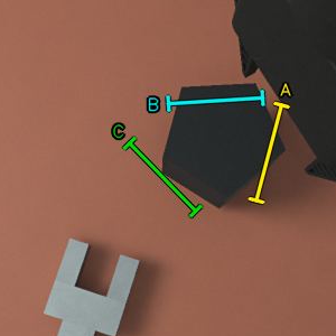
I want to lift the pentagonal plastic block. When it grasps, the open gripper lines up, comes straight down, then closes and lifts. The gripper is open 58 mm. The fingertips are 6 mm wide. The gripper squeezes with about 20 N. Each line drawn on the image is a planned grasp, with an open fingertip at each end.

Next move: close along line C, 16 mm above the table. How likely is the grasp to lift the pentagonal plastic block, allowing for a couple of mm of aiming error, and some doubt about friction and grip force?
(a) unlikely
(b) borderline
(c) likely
a
